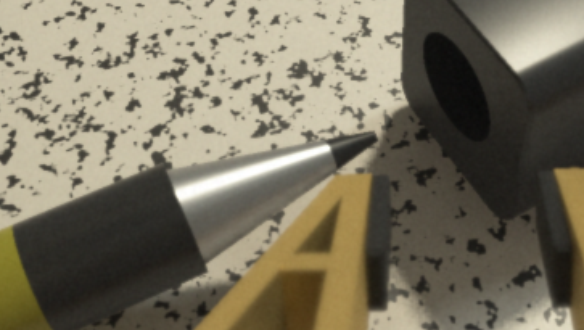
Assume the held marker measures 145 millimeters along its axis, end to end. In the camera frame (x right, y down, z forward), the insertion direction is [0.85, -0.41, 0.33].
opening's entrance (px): (455, 87)
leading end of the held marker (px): (375, 135)
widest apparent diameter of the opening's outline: 120 px
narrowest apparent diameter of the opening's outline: 46 px
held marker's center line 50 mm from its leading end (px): (78, 263)
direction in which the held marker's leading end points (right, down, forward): [0.90, -0.38, 0.23]
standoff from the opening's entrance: 1.6 cm
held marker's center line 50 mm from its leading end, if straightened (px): (83, 279)
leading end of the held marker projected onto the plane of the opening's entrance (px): (458, 95)
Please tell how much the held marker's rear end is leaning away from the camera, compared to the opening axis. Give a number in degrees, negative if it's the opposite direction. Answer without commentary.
6
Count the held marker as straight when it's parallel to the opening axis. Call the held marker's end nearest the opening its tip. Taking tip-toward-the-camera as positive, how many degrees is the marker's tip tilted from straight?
6 degrees
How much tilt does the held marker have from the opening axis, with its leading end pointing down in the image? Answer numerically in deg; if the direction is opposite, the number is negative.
3
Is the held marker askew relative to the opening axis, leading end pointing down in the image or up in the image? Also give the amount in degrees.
down, 3°
